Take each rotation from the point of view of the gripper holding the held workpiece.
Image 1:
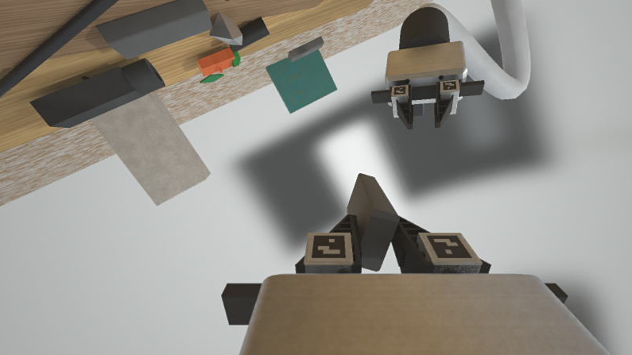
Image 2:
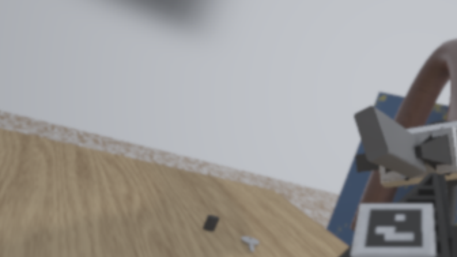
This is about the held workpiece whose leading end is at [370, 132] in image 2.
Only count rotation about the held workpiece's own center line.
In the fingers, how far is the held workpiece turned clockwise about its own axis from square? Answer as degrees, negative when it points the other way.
17
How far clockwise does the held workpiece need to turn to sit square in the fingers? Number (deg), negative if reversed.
-17
